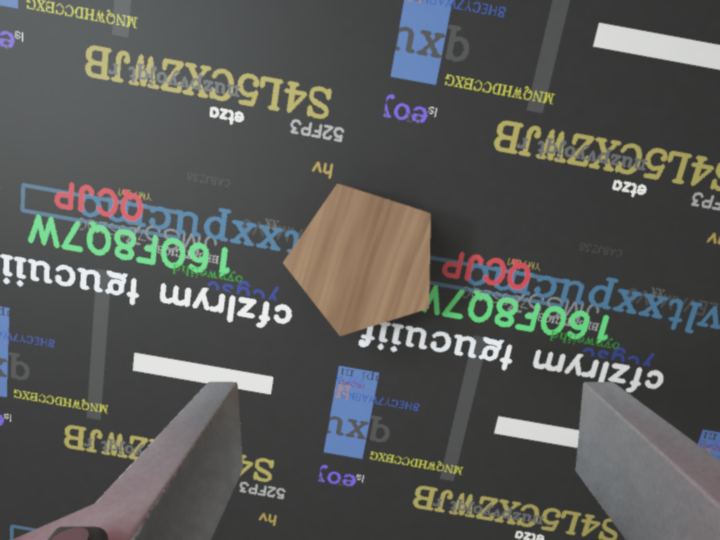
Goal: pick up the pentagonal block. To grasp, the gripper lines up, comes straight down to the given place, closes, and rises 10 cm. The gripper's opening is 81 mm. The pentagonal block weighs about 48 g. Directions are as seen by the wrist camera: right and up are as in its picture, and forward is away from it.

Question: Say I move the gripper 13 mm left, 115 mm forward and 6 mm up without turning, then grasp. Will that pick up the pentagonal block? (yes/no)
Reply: no

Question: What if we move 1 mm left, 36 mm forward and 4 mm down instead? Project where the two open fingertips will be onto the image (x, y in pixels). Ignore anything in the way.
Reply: [266, 398] and [519, 399]

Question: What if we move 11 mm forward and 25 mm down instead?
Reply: [251, 505] and [558, 507]

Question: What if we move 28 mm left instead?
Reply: [122, 426] and [459, 427]

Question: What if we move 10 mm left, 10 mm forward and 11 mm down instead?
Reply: [211, 456] and [520, 458]
